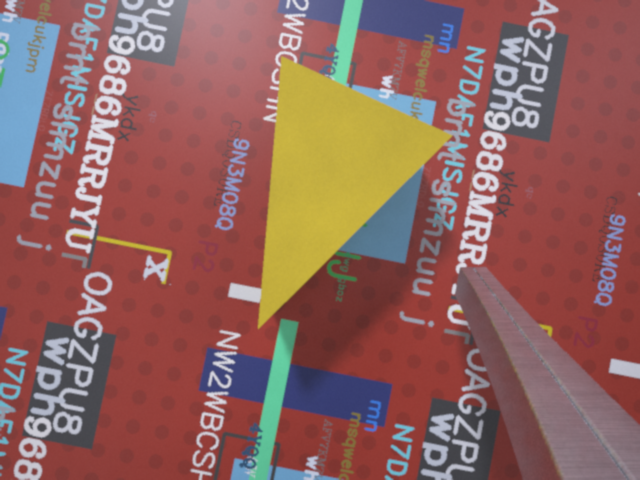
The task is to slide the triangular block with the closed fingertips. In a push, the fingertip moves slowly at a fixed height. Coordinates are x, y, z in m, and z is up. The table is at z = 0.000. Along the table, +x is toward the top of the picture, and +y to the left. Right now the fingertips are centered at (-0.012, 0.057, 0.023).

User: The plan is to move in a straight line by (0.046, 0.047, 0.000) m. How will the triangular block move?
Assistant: It slides, and turns counterclockwise by about 40° (seen from above).

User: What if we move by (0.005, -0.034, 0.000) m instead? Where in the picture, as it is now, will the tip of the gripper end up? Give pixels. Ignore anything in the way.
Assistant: (566, 265)

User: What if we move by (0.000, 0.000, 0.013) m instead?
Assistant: (485, 281)

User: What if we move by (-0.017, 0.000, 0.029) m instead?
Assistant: (511, 351)

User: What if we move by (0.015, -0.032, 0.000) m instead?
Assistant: (562, 234)
